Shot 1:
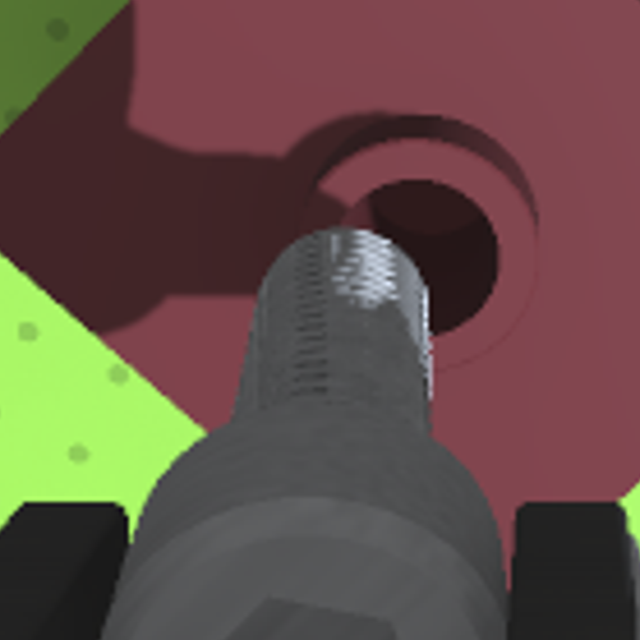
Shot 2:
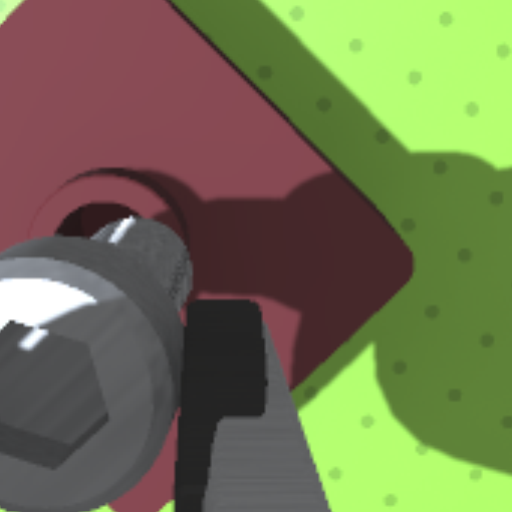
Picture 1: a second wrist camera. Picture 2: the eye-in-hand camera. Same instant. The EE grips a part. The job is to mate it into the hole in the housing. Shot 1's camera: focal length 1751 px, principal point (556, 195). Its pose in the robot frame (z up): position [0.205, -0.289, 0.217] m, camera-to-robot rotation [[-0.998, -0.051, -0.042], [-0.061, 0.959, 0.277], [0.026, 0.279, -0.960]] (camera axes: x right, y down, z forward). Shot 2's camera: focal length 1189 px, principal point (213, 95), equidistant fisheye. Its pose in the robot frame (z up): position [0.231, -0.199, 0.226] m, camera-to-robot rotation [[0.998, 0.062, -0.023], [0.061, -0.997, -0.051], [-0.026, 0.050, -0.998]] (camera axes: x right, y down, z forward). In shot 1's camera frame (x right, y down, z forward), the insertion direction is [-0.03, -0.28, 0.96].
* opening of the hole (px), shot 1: (416, 259)
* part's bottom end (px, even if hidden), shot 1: (343, 304)
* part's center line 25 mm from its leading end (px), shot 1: (333, 415)
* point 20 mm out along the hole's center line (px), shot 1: (405, 329)
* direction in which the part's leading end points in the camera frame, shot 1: [-0.08, -0.30, 0.95]
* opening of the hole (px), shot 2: (104, 255)
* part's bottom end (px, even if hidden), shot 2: (138, 270)
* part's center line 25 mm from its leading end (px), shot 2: (108, 305)
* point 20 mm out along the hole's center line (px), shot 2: (87, 282)
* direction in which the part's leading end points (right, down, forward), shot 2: [0.08, -0.03, 1.00]
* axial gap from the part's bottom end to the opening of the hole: 12.4 mm
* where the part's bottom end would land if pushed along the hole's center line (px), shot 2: (145, 254)
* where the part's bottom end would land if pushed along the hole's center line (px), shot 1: (354, 262)
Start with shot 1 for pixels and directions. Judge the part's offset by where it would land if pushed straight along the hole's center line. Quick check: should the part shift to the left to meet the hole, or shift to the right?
It should shift to the right.
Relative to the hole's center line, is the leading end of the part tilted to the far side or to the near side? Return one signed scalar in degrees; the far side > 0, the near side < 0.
0
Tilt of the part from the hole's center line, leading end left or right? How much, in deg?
left, 3 degrees
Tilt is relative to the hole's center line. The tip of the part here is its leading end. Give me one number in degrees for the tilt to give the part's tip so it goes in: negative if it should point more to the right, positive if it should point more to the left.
-3°
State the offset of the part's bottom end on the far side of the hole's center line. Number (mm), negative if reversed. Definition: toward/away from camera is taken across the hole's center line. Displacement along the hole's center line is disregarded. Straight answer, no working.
1.7
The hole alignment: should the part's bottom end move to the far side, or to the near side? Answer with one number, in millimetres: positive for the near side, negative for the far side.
1.7
